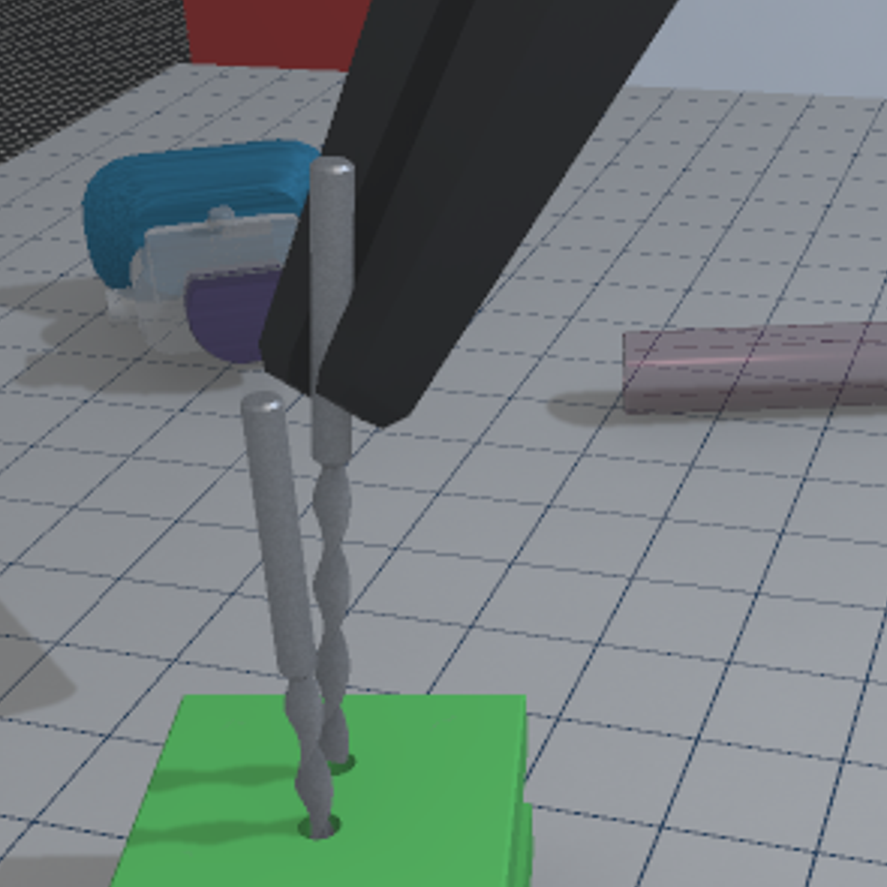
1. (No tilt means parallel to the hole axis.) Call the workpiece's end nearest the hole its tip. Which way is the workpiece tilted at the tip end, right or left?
Left
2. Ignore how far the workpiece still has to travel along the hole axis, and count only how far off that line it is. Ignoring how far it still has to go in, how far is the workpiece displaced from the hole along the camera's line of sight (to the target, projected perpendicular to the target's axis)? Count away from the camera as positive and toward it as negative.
-1.2 mm
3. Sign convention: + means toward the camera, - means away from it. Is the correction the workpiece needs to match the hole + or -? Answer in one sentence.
The correction is -.
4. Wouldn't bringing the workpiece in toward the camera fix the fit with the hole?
No
